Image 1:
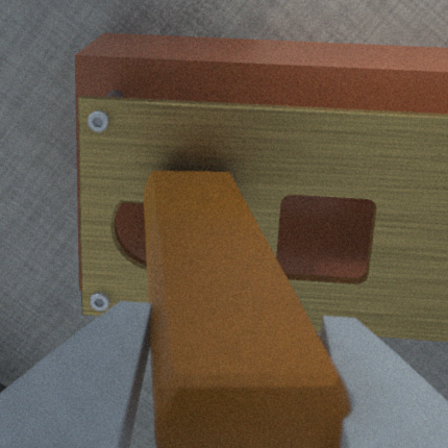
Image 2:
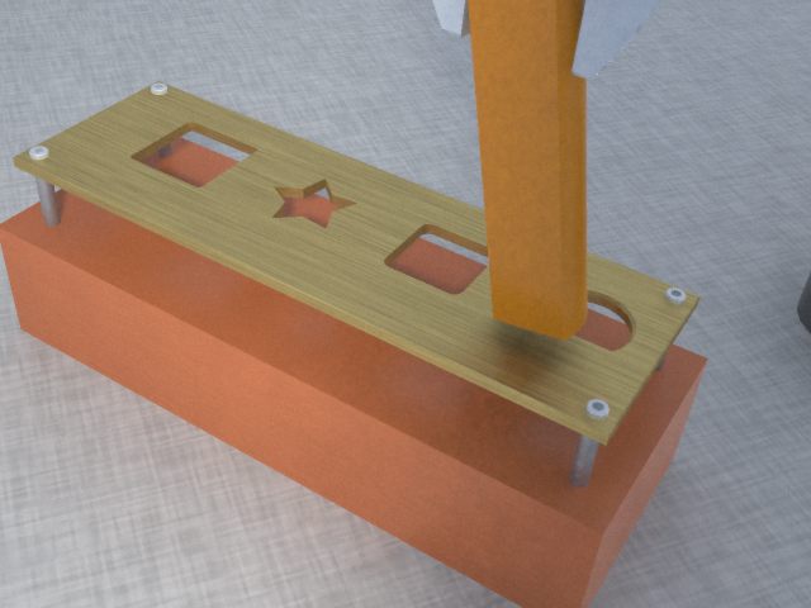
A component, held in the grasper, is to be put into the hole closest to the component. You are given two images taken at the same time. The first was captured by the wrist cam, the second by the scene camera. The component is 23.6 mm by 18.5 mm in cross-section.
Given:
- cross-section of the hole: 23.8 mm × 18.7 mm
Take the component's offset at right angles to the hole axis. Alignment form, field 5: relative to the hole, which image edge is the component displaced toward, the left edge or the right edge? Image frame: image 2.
Left edge
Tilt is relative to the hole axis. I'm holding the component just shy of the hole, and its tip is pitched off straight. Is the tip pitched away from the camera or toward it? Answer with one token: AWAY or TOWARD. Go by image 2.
AWAY
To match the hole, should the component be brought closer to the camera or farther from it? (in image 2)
Farther
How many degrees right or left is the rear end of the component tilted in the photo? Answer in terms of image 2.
10° left.
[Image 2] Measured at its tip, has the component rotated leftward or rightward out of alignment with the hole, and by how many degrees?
Rightward, 10°
